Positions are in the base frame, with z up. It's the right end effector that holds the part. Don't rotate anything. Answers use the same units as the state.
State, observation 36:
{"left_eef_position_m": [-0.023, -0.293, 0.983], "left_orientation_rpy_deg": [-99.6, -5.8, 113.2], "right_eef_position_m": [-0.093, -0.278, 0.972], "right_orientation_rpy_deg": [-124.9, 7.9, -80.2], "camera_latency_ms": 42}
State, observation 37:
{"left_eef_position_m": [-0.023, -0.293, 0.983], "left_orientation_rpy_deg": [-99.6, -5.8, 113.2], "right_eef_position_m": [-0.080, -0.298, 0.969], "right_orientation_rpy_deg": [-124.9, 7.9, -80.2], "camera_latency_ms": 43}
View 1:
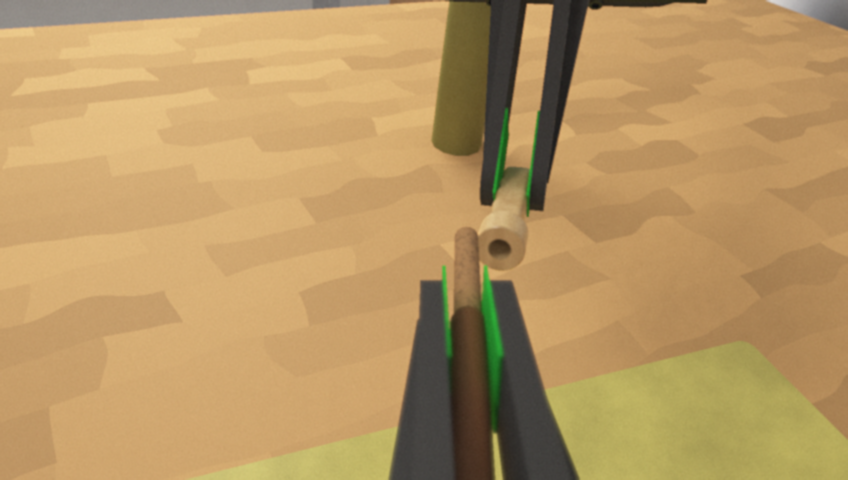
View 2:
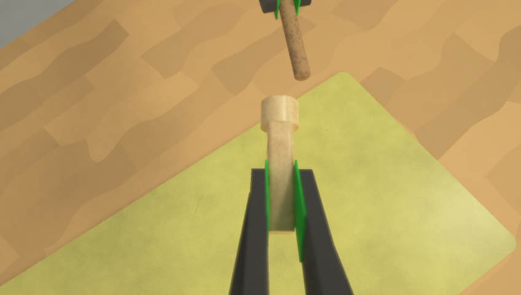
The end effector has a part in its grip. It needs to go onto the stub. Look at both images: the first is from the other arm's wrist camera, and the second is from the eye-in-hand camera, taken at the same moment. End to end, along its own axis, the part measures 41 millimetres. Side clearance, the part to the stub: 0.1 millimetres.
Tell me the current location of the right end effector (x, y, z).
[-0.080, -0.298, 0.969]
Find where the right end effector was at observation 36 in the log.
[-0.093, -0.278, 0.972]
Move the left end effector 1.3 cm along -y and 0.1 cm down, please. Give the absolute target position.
[-0.023, -0.306, 0.982]
